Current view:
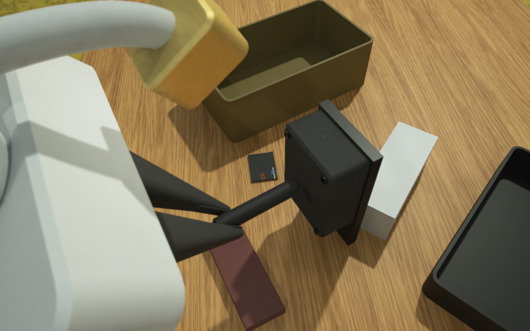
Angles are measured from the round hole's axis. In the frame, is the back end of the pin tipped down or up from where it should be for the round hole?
down
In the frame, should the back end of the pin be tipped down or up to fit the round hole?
up
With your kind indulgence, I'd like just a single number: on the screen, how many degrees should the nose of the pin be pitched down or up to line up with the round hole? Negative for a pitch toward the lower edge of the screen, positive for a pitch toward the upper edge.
-2°
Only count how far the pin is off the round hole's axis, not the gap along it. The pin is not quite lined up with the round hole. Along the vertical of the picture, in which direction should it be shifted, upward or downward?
Downward
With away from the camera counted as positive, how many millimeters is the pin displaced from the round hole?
-13.9 mm
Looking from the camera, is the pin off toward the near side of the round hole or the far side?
Near side
